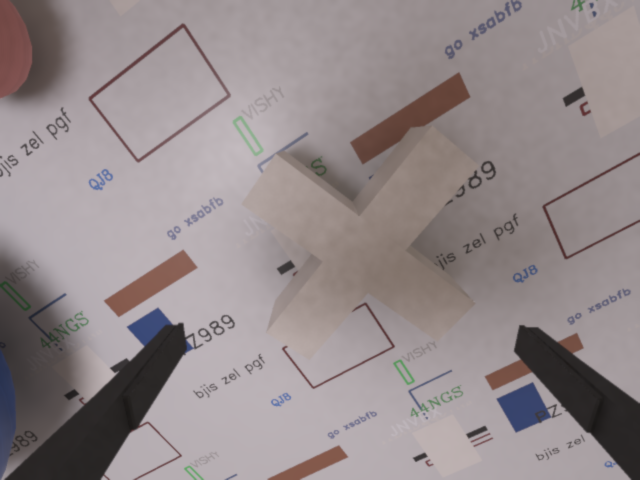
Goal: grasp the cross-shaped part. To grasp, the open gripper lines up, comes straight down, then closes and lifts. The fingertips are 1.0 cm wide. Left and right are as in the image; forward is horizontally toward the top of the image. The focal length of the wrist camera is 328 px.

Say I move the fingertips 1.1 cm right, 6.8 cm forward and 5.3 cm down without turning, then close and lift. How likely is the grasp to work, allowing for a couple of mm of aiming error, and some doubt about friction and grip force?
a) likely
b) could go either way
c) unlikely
c

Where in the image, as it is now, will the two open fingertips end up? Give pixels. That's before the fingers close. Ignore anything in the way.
[242, 121] and [498, 123]

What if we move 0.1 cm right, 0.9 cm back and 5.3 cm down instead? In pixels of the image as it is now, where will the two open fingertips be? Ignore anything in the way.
[233, 288] and [453, 289]

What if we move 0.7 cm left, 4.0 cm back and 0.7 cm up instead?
[171, 448] and [485, 451]

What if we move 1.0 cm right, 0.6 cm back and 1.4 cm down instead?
[230, 327] and [520, 329]

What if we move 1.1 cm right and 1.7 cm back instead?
[225, 378] and [540, 380]

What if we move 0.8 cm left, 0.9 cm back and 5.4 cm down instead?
[215, 288] and [434, 289]

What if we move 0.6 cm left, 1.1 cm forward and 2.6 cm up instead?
[111, 358] and [561, 361]
